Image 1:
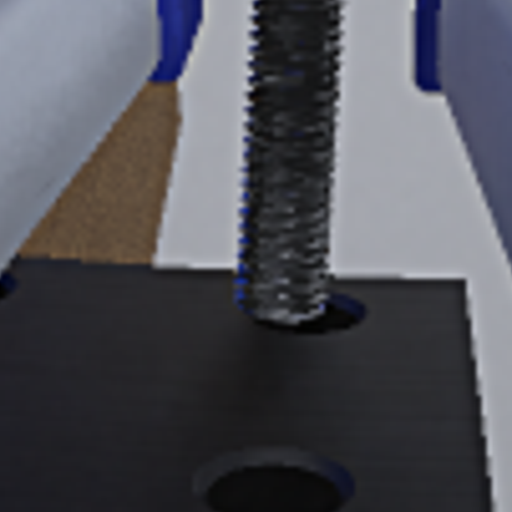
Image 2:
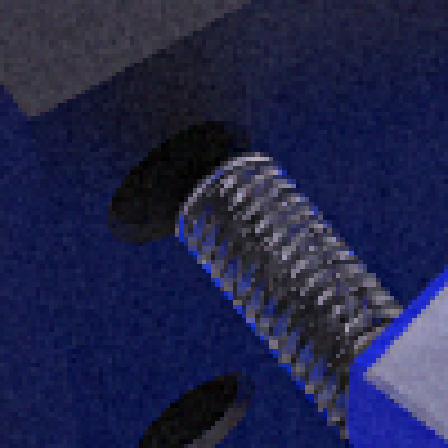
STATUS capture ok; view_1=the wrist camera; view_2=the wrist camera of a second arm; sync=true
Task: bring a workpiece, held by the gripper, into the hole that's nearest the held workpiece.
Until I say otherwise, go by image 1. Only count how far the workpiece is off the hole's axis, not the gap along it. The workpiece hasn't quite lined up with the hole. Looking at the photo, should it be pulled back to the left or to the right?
It should be pulled back to the right.
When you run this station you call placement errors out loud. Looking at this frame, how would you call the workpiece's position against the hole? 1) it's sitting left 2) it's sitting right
1
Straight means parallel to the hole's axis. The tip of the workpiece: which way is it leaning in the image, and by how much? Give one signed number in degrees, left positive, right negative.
2°
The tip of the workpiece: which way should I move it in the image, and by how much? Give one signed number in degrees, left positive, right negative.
-2°
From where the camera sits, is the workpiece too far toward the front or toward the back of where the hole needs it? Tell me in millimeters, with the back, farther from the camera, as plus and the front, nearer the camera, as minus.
-3 mm
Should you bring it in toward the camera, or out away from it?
Out away from it
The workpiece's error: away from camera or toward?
Toward the camera.
